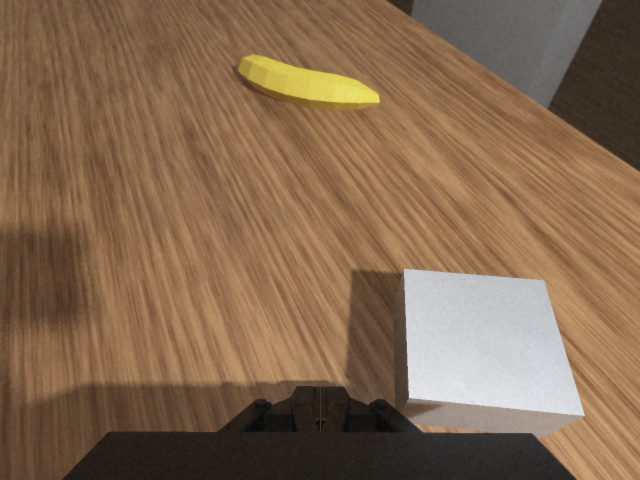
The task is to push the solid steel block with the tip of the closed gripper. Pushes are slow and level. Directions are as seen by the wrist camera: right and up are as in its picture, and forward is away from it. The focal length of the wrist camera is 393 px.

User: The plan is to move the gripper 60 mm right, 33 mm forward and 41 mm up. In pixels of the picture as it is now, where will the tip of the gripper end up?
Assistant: (437, 292)

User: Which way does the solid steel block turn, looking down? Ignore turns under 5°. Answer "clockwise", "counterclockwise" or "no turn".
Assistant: clockwise
